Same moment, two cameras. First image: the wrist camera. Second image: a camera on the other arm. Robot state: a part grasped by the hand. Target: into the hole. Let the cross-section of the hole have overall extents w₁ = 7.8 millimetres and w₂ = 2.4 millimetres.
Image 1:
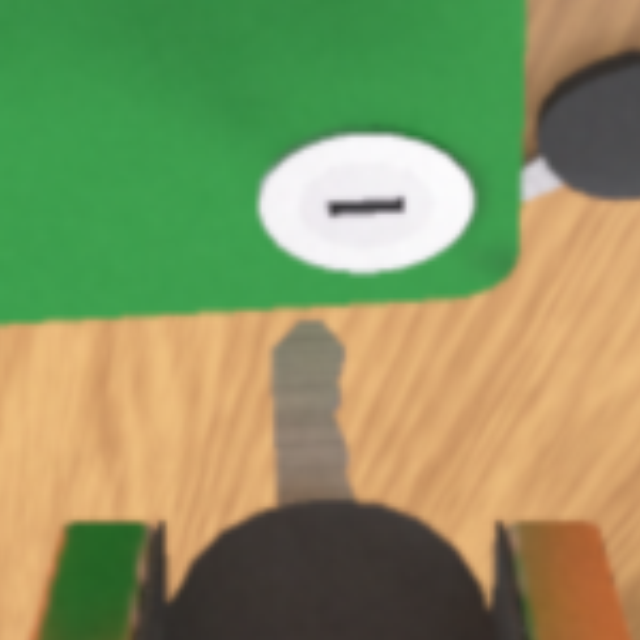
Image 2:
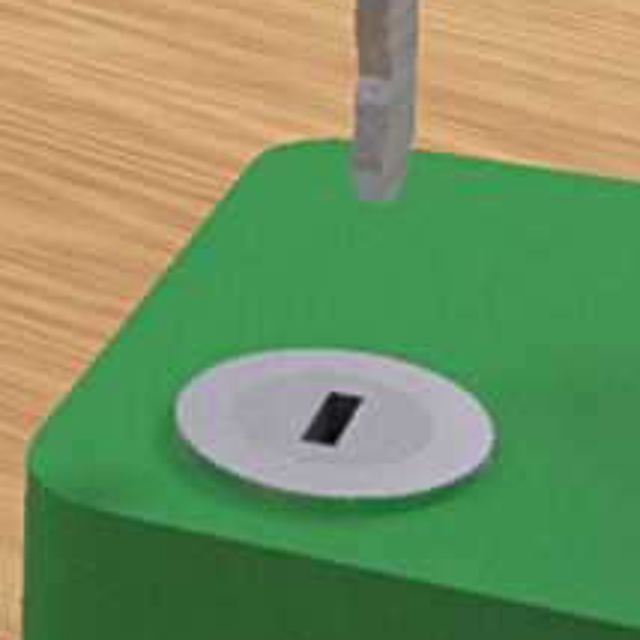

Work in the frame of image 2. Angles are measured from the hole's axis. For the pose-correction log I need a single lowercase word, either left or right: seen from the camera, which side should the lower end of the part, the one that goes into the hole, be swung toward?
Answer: left
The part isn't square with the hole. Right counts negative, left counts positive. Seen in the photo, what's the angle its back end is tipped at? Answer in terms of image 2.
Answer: 3°
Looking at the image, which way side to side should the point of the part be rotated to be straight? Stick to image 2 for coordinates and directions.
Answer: Left
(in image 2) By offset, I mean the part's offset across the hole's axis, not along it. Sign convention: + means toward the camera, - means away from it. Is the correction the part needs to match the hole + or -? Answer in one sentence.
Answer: The correction is +.
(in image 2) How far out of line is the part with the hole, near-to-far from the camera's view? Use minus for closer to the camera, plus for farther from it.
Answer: +5 mm
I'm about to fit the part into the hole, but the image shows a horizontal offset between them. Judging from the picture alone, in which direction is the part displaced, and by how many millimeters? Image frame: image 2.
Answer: Right, 2 mm.
